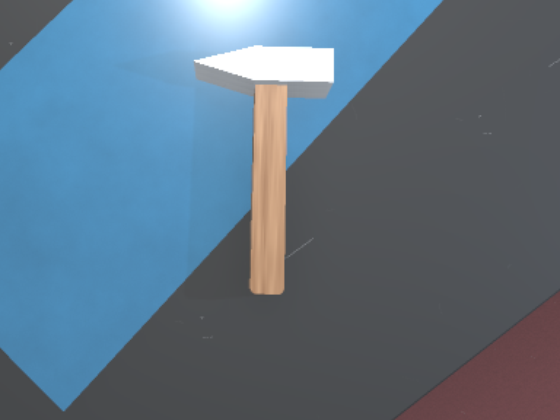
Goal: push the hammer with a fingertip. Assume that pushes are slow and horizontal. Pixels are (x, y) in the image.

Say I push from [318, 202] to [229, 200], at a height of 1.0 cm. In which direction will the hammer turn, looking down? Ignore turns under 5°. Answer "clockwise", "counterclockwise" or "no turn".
clockwise
